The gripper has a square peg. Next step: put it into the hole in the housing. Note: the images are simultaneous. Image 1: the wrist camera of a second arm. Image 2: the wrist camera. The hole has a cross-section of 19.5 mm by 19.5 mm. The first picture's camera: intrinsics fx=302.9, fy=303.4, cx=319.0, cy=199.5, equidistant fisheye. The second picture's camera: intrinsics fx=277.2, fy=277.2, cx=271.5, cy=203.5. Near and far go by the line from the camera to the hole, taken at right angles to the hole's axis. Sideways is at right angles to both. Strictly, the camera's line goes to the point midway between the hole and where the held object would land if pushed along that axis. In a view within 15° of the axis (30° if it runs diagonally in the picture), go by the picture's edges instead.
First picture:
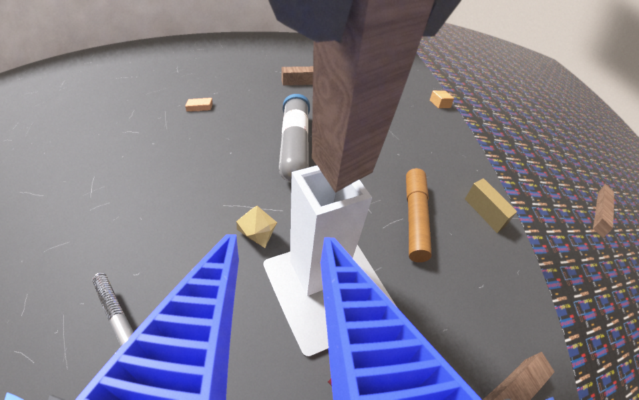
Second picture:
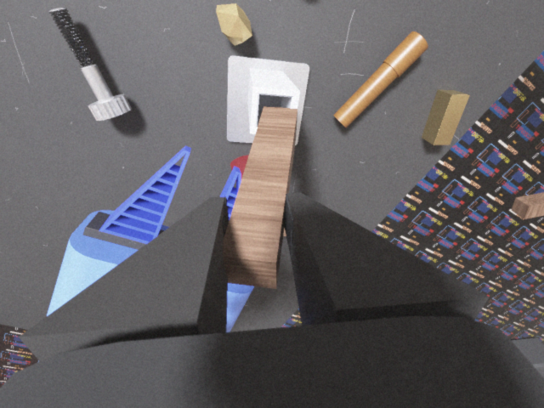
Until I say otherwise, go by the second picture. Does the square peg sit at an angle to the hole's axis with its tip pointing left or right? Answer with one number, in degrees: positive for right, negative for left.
+17
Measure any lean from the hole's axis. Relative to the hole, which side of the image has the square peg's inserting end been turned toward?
Right
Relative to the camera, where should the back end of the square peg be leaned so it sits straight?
Toward the camera
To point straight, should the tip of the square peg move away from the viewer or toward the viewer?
away
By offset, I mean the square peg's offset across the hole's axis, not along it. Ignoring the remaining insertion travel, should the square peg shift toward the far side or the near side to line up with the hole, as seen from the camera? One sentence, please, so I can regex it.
It should shift toward the near side.
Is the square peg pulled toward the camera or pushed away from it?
pushed
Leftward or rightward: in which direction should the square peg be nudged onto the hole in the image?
Leftward
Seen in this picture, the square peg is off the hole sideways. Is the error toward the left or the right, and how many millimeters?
Toward the right, 1 mm
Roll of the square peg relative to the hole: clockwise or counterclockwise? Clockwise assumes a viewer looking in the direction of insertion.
counterclockwise
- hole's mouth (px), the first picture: [331, 184]
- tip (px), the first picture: [342, 165]
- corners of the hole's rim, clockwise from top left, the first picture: [303, 175], [340, 166], [360, 193], [321, 205]
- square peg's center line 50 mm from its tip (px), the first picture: [357, 81]
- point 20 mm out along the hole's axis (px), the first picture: [336, 150]
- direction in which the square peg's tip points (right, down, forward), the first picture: [-0.03, 0.39, 0.92]
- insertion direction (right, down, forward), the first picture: [-0.08, 0.67, 0.74]
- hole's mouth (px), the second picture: [274, 113]
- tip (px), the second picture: [280, 122]
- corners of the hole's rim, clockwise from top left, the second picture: [259, 94], [292, 97], [287, 130], [256, 127]
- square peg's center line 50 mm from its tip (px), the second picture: [268, 182]
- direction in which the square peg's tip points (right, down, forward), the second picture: [0.13, -0.73, 0.67]
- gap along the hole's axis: 13 mm
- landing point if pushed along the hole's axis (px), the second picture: [278, 116]
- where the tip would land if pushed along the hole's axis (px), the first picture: [338, 185]
